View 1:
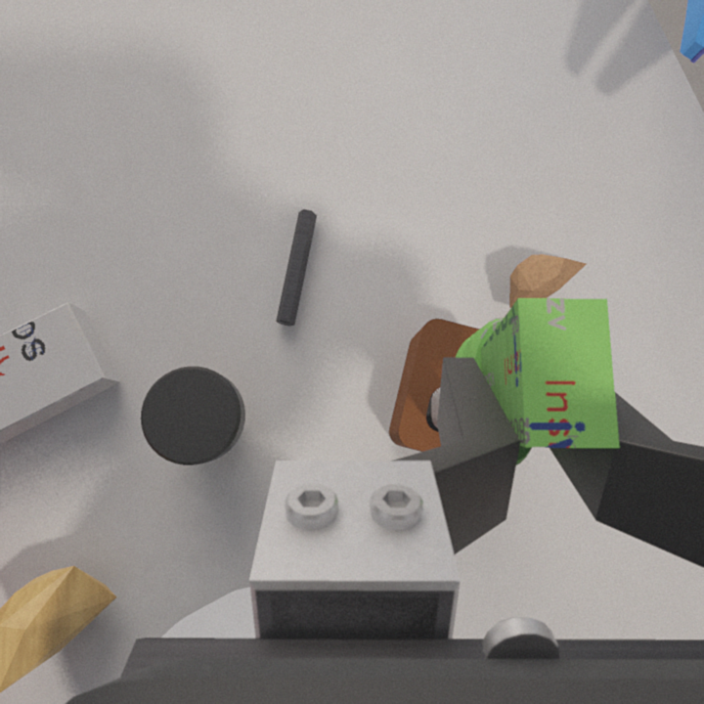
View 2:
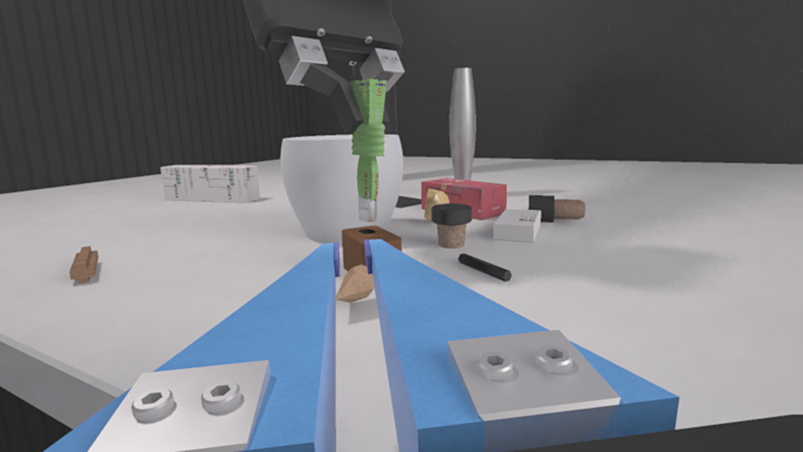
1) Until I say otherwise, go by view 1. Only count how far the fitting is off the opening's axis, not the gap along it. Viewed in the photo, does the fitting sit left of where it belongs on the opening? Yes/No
Yes
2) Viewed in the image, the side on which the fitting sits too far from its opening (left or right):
Left
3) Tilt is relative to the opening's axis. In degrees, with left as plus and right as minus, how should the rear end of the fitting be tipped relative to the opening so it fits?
-3°
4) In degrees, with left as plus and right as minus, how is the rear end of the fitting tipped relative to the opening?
+3°
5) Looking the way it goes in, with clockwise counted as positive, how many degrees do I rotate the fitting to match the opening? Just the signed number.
+14
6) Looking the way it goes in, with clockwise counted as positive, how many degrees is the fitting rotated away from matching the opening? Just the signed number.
-14
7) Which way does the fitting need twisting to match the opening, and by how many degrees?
Clockwise, 14°
